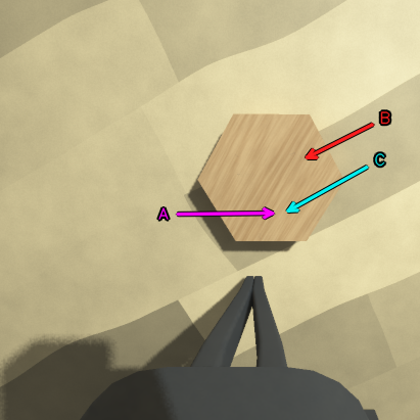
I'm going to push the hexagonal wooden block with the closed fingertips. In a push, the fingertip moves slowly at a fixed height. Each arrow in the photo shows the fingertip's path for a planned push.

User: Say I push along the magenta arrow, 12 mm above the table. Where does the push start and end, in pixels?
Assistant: From (178, 214) to (272, 213)

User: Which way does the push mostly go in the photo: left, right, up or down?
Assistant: right

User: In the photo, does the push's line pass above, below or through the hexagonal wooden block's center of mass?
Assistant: Below it

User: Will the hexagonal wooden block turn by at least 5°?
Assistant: Yes.
